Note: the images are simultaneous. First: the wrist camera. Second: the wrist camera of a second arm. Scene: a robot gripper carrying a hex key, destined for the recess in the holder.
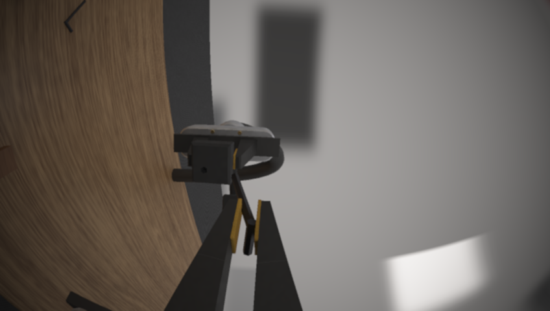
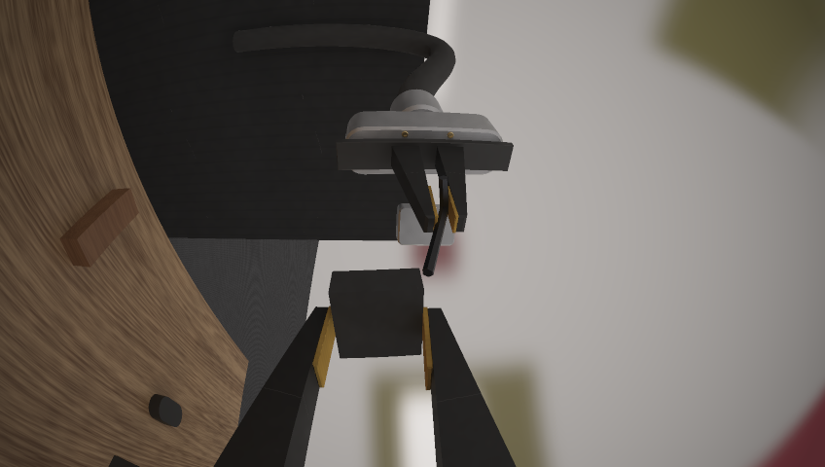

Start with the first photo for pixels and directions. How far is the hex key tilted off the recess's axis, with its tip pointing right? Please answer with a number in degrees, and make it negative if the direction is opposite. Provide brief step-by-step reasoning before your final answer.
Tip at [234, 176]
50 mm back along its center line: [248, 216]
If it were straight, that would be at [219, 204]
The difference has a component of 26.6 px right
At about 1.81 px/mm, that's 26.6 / 1.81 = 14.7 mm
Its rear end leans asin(14.7 / 50) = 17° that way, so its tip points left
So: -17
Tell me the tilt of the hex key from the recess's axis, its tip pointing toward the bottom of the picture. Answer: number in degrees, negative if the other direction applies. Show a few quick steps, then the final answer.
Tip at [234, 176]
50 mm back along its center line: [248, 216]
If it were straight, that would be at [219, 204]
The difference has a component of 14.3 px toward the bottom of the picture
At about 1.63 px/mm, that's 14.3 / 1.63 = 8.8 mm
Its rear end leans asin(8.8 / 50) = 10° that way, so its tip points toward the top of the picture
So: -10
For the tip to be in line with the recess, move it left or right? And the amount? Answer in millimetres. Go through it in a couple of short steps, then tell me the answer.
Tip at [234, 176], recess at [203, 170]
Gap along the axis ≈ 14.7 mm
Pushed straight in, it lands at [237, 170]
Its miss has a component of 33.7 px right
Scale that way ≈ 1.18 px/mm
Offset = 33.7 / 1.18 = 28.6 mm
So: Left, 28.6 mm
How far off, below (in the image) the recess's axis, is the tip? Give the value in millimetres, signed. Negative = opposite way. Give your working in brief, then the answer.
Tip at [234, 176], recess at [203, 170]
Gap along the axis ≈ 14.7 mm
Pushed straight in, it lands at [237, 170]
Its miss has a component of 0.1 px toward the bottom of the picture
Scale that way ≈ 1.18 px/mm
Offset = 0.1 / 1.18 = 0.1 mm
So: 0.1
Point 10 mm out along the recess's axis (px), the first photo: [200, 173]
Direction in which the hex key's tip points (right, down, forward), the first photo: [-0.31, -0.37, 0.88]
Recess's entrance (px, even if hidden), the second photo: [364, 291]
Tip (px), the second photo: [427, 273]
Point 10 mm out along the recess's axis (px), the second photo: [364, 278]
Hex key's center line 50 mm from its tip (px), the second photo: [442, 215]
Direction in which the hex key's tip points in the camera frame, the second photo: [-0.21, 0.57, -0.80]
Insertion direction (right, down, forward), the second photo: [0.10, 0.44, -0.89]
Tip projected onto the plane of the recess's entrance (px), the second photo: [432, 292]
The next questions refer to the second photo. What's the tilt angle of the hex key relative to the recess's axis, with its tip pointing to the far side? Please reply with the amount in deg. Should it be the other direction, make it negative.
8
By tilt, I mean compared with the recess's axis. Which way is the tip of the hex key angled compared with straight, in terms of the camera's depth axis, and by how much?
Away from the camera, 8°
